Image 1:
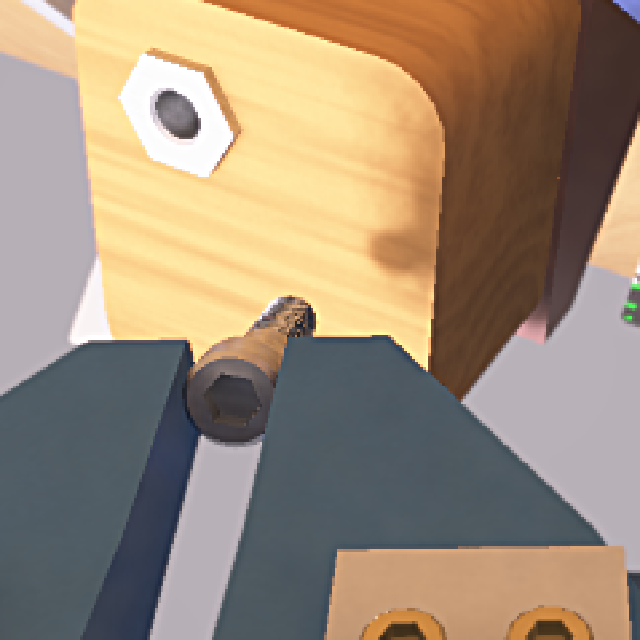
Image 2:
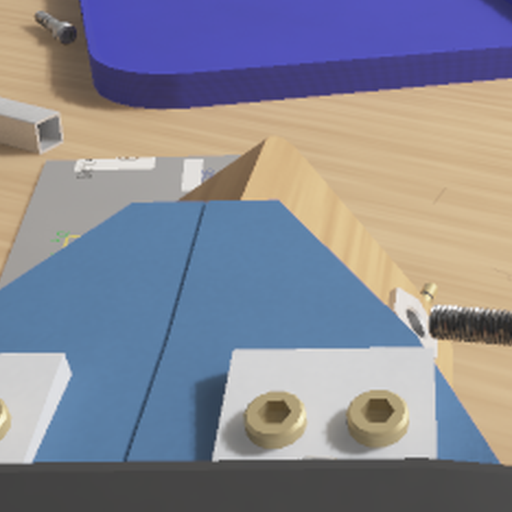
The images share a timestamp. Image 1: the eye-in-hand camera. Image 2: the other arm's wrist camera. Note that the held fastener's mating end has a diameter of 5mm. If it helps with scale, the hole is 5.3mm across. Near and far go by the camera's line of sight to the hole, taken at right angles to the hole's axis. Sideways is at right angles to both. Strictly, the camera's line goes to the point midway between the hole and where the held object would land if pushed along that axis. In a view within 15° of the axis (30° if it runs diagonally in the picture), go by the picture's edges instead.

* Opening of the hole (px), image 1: [175, 117]
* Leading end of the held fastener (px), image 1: [291, 320]
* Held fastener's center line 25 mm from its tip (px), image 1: [234, 398]
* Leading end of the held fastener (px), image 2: [434, 321]
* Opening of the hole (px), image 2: [417, 322]
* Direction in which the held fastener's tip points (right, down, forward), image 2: [-0.90, -0.03, 0.43]
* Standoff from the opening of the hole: 11.0 mm
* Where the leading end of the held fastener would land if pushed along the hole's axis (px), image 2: [371, 357]
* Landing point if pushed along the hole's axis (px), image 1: [351, 261]
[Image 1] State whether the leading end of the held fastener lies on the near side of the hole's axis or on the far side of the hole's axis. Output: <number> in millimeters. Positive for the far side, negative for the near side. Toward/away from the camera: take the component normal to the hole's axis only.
-5.7
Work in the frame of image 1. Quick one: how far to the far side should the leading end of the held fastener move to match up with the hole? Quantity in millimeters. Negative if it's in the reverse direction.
+5.7
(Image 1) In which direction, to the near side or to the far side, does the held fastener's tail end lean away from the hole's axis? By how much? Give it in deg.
Near side, 32°
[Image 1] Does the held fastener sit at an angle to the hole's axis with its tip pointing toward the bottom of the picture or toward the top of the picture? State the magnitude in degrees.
Down, 1°
